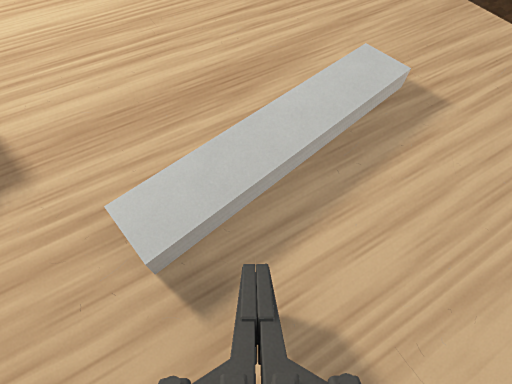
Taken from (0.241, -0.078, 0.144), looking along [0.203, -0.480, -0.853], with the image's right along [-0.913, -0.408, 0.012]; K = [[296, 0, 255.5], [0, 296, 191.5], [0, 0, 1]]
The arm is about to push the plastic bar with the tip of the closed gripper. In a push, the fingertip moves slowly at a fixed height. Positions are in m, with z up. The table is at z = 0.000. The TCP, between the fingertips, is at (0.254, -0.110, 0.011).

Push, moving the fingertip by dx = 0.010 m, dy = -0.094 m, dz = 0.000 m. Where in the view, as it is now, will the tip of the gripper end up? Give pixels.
(304, 131)

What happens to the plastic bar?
It slides along with almost no turn.
